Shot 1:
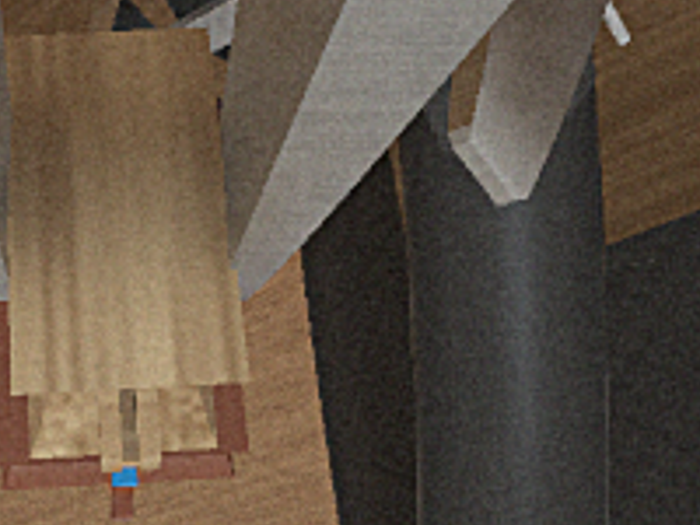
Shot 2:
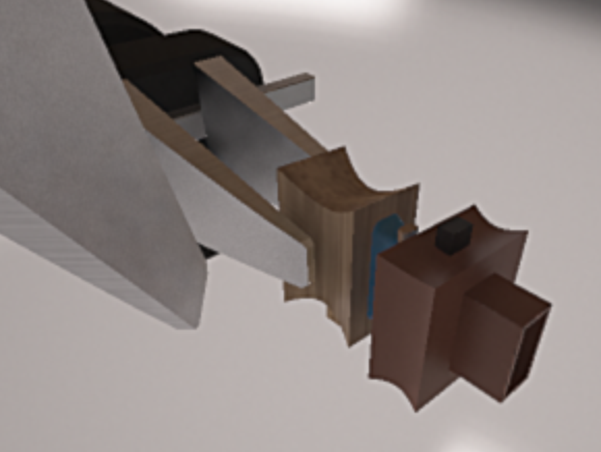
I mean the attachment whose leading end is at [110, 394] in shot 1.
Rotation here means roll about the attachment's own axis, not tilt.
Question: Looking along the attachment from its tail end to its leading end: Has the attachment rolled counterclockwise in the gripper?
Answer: Yes
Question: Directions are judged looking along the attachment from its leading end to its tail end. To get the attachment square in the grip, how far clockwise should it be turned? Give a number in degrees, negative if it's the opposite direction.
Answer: -3.3
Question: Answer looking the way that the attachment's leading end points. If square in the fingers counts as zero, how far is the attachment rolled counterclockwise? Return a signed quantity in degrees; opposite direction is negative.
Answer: 3.3
